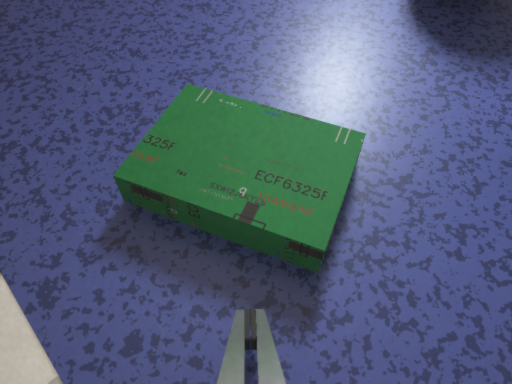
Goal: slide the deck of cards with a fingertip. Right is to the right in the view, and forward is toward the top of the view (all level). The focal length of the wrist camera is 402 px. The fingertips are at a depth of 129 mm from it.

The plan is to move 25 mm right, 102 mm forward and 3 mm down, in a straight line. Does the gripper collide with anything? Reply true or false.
true

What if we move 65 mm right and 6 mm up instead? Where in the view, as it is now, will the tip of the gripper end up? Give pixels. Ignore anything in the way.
(461, 306)
